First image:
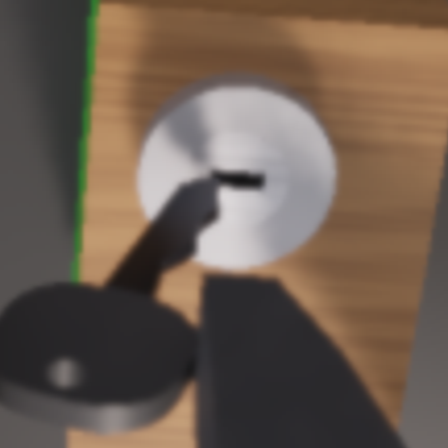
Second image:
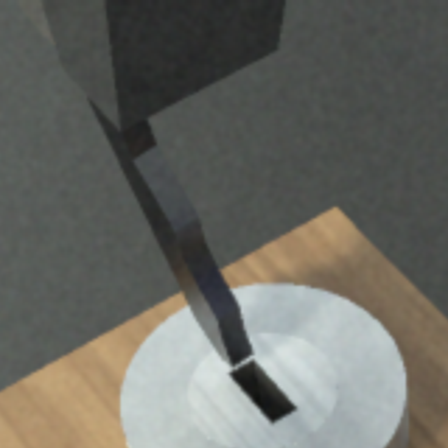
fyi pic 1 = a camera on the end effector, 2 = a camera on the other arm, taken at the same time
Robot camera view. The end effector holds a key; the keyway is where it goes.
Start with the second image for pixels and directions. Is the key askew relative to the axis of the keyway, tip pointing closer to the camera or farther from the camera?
closer
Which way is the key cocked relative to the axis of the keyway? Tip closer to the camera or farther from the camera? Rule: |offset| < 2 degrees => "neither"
closer
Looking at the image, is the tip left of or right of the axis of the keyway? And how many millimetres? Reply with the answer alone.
left, 1.4 mm
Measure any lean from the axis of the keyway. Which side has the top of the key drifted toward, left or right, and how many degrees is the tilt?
Left, 13°
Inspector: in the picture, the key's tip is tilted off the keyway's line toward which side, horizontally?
Right
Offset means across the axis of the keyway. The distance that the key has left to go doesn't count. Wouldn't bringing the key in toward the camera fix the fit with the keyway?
Yes
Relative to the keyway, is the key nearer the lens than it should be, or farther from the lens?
Farther
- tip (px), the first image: (212, 184)
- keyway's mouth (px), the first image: (236, 180)
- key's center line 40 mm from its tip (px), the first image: (82, 365)
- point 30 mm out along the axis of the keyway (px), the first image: (250, 298)
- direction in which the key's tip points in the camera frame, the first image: [0.35, -0.45, 0.82]
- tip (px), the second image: (238, 357)
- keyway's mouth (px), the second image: (262, 391)
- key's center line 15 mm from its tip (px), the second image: (163, 199)
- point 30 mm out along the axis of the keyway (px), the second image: (211, 95)
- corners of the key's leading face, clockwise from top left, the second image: (222, 360), (244, 345), (254, 353), (232, 368)
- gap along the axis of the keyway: 1.6 mm
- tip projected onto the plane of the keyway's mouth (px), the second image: (240, 370)
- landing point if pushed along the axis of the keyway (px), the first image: (211, 179)
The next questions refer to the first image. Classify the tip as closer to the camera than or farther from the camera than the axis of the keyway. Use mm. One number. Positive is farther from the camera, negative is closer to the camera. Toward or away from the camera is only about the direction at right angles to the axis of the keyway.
-0.4
